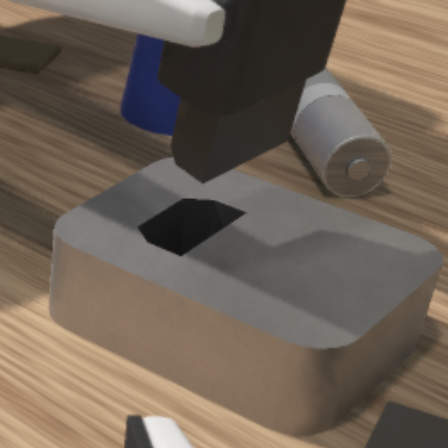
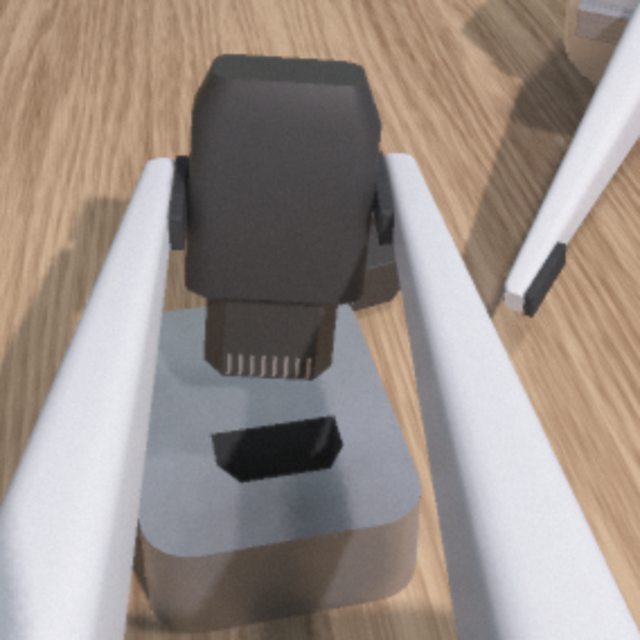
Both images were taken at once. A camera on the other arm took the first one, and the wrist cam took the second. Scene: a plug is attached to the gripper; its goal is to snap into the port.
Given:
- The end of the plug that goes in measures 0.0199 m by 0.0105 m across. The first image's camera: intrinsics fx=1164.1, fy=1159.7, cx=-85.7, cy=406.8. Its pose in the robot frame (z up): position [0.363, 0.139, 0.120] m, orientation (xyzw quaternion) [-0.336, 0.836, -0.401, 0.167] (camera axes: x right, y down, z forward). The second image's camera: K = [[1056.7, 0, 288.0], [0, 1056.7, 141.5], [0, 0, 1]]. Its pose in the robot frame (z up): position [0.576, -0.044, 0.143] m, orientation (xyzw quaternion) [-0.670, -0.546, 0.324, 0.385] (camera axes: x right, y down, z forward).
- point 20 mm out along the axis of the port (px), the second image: x=276, y=353

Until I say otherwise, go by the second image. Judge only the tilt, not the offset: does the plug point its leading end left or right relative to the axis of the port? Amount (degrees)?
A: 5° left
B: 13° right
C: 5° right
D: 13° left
A
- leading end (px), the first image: x=222, y=147
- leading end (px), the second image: x=267, y=360
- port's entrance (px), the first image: x=187, y=222
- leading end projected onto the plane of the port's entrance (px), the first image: x=209, y=228
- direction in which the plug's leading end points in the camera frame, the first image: [-0.01, 0.66, 0.75]
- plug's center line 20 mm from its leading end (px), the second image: x=276, y=244
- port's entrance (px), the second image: x=279, y=449

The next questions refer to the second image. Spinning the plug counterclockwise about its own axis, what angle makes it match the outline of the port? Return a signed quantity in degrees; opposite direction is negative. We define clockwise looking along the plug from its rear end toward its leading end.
10

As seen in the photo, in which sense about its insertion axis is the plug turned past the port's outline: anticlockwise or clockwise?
clockwise
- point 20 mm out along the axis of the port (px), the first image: x=203, y=116
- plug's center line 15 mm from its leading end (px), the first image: x=242, y=68
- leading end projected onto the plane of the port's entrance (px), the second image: x=269, y=432
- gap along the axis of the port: 15.4 mm

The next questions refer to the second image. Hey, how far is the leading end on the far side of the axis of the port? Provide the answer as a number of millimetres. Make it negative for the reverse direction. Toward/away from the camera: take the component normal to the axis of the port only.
3.7

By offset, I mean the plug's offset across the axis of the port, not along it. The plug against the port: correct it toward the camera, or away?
toward the camera

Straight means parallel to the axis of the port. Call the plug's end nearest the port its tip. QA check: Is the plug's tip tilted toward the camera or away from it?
The tip is tilted 9° toward the camera.

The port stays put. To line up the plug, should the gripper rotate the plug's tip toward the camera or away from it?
Rotate the tip 9° away from the camera.
